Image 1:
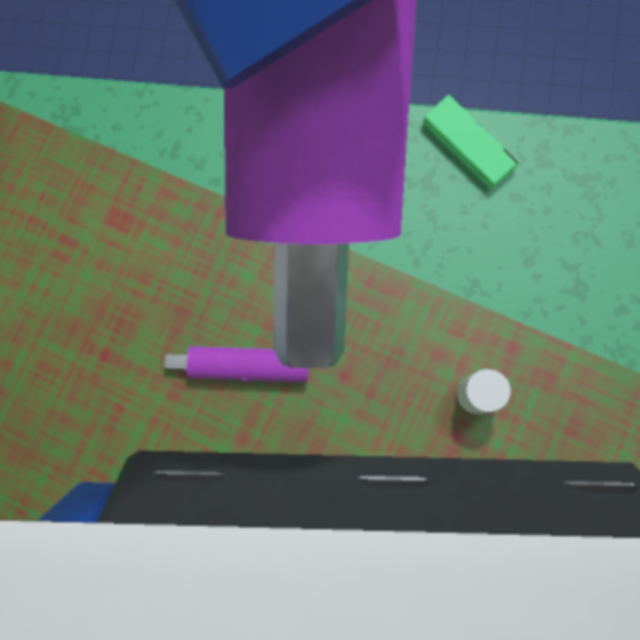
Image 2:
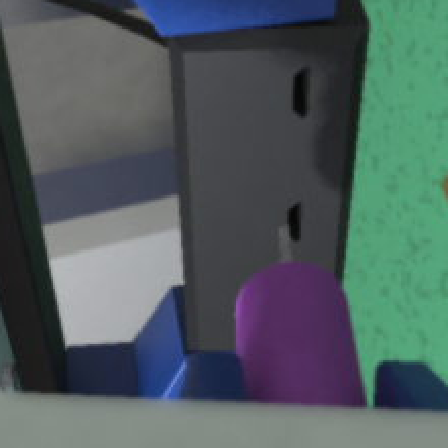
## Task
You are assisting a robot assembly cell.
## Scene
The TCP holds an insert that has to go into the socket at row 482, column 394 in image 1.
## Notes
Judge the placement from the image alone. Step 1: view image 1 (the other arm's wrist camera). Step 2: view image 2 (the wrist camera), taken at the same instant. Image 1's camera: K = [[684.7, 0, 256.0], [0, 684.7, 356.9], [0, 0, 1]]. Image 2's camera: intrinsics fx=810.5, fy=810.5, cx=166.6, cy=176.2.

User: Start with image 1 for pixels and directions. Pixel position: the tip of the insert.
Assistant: (309, 366)
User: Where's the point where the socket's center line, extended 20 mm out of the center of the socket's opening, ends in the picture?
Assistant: (409, 300)
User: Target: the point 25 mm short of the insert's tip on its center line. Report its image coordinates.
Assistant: (316, 91)
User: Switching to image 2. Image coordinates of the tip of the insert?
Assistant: (283, 237)
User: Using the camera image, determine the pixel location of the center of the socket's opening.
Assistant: (295, 223)
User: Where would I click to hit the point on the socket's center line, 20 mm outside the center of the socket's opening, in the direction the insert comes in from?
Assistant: (308, 326)
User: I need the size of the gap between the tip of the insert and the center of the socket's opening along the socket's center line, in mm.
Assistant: 13.9 mm
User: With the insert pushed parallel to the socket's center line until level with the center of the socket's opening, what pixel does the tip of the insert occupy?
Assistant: (276, 170)
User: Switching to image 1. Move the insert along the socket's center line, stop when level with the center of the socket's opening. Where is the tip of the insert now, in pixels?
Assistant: (304, 493)
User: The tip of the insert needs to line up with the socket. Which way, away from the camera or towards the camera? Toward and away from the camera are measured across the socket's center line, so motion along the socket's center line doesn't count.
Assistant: away
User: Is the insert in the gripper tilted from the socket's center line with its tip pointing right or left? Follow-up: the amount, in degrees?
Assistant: right, 1 degree
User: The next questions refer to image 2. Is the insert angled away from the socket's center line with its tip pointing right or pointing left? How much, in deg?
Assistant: 0 degrees
